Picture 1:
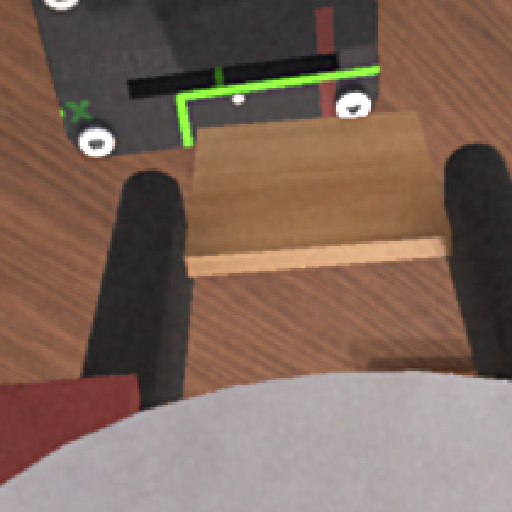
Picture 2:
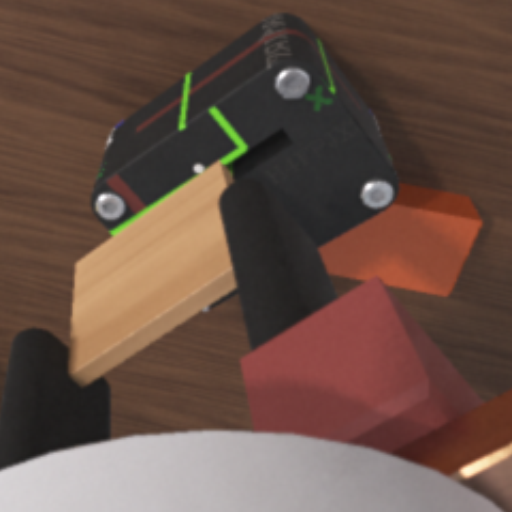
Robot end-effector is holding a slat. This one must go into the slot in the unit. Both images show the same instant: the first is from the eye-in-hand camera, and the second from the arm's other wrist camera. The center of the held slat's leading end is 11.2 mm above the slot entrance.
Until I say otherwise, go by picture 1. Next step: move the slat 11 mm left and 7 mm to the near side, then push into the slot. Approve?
Not yet. Tilt the slat's tail end 5 deg right and 5 deg to the far side, pivoting on its leading end. Then make that move, and slide it straight in.

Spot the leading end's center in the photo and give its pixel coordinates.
(308, 128)

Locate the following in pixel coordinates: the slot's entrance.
(235, 75)

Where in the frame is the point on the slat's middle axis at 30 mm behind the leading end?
(316, 234)

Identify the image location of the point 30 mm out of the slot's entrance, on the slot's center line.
(251, 179)

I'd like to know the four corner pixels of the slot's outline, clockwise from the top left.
(126, 80), (340, 51), (341, 71), (130, 99)

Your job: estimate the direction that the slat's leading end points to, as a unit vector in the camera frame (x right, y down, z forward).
[-0.02, -0.50, 0.87]

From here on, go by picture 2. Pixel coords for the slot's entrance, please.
(212, 184)

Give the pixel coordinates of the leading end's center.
(151, 219)

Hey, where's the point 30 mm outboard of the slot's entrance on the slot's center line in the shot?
(209, 262)

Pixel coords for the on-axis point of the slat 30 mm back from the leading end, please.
(158, 308)

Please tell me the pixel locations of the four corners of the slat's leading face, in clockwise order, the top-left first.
(76, 262), (219, 159), (231, 172), (88, 273)

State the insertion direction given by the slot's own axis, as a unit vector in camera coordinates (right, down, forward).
[0.10, -0.49, 0.86]

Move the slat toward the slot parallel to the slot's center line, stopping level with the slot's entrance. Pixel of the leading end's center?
(155, 192)

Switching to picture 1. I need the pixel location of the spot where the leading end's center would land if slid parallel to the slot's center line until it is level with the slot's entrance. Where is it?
(299, 92)
